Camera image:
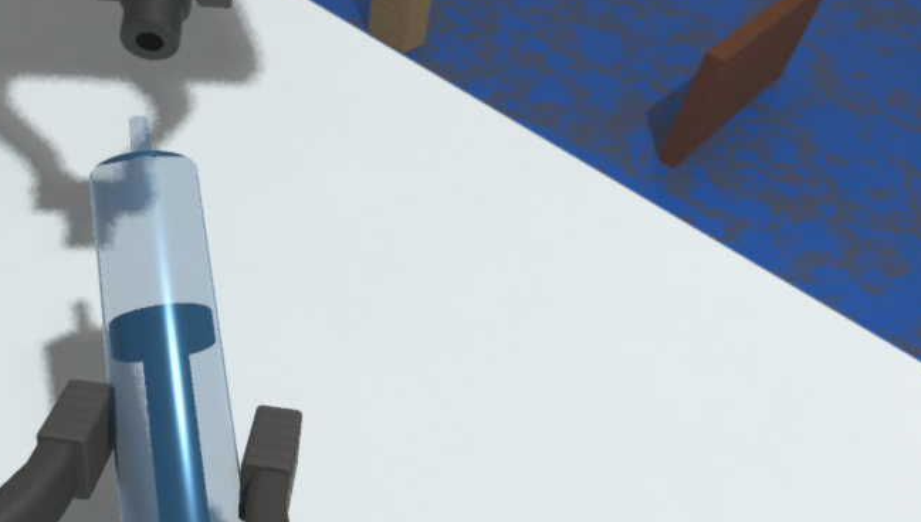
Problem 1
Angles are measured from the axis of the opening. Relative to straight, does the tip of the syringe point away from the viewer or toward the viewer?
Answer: toward

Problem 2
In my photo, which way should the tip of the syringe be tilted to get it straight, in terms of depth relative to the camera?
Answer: Away from the camera

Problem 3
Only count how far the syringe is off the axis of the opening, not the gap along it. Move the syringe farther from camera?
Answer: No

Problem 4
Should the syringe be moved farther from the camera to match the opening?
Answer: No

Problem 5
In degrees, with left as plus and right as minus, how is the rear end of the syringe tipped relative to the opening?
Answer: -12°

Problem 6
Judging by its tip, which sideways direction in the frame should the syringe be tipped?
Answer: Right
